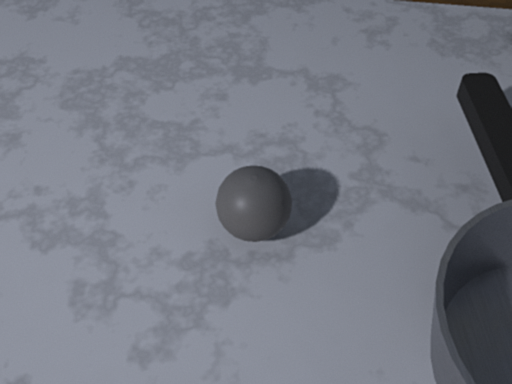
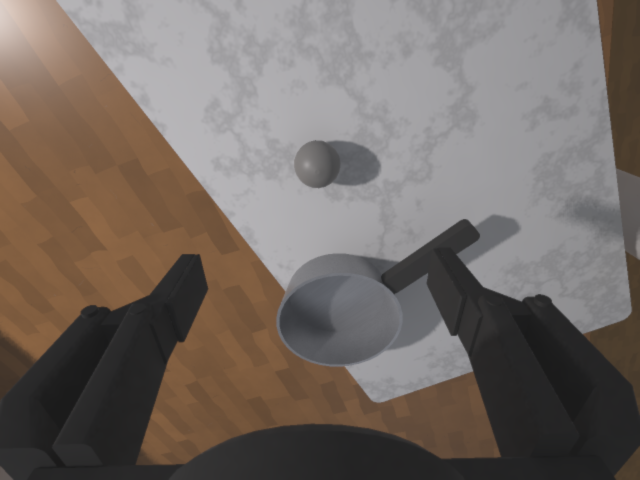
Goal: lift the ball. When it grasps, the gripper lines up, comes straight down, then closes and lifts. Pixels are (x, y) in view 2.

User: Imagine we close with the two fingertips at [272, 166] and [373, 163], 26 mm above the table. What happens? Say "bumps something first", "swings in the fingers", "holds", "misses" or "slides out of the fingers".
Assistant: holds
